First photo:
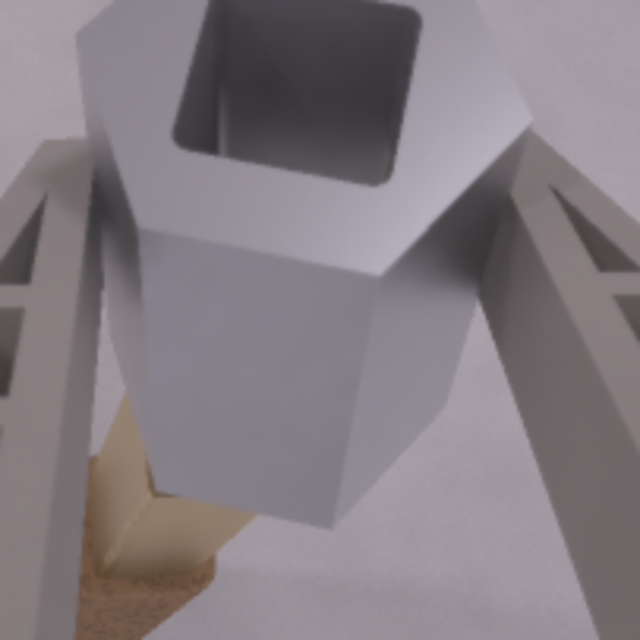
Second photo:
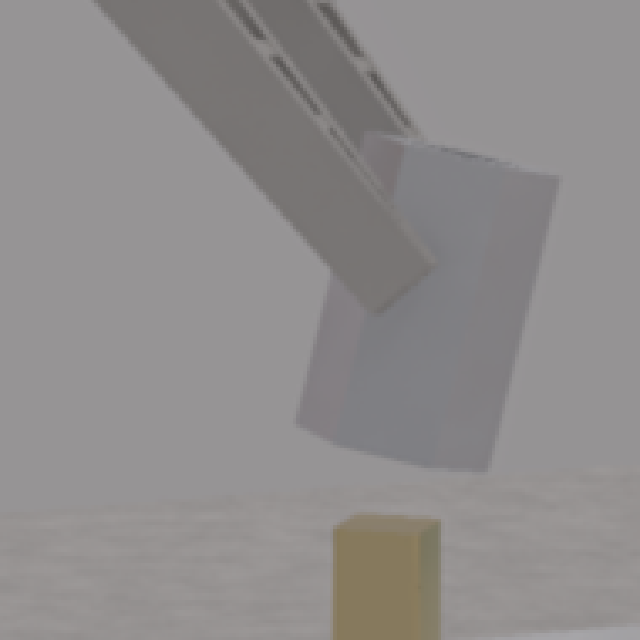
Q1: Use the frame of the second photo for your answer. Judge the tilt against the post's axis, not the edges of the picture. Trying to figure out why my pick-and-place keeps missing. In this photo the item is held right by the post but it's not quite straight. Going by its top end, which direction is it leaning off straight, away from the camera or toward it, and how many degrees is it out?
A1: Away from the camera, 3.2°

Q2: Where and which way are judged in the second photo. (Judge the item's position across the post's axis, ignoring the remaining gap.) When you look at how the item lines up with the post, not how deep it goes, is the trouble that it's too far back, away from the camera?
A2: No

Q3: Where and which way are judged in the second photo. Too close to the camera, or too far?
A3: Too close.

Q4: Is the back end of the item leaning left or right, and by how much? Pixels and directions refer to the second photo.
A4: Right, 13.2°

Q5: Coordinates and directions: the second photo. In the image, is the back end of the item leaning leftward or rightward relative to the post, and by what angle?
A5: Rightward, 13.2°
